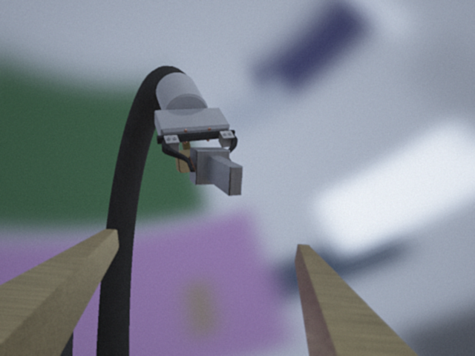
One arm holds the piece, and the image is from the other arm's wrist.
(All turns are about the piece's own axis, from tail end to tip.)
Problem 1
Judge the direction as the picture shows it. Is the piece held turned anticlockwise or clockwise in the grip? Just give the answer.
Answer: Clockwise
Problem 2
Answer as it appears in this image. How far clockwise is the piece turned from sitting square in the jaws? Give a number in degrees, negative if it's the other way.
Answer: +6
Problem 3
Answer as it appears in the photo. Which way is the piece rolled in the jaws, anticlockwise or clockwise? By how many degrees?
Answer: Clockwise, 6 degrees
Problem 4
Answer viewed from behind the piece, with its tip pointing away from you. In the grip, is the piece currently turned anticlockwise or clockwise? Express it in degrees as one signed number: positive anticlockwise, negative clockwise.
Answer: +6
